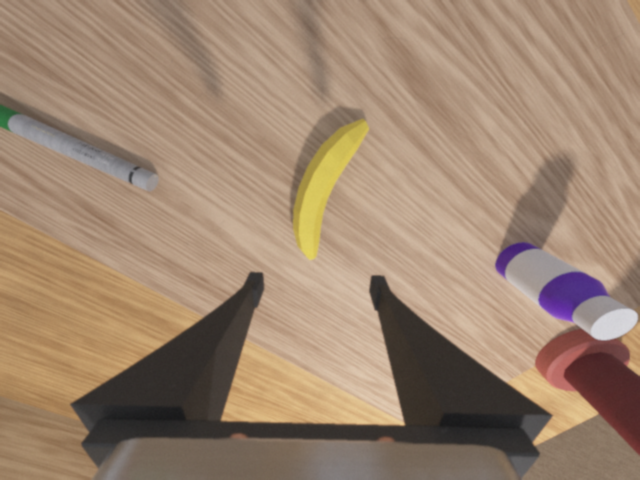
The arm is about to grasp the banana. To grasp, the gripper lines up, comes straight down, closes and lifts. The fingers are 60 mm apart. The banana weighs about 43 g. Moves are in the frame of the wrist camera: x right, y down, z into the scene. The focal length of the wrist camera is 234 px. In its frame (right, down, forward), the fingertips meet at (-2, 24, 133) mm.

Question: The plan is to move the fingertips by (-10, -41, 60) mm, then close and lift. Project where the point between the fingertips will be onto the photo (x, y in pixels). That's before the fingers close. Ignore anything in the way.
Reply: (305, 219)

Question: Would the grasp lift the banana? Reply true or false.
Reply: false

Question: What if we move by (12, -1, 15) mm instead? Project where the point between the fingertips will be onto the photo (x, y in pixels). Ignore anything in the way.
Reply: (336, 275)

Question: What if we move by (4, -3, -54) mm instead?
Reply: (325, 303)

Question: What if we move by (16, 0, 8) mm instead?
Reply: (344, 279)
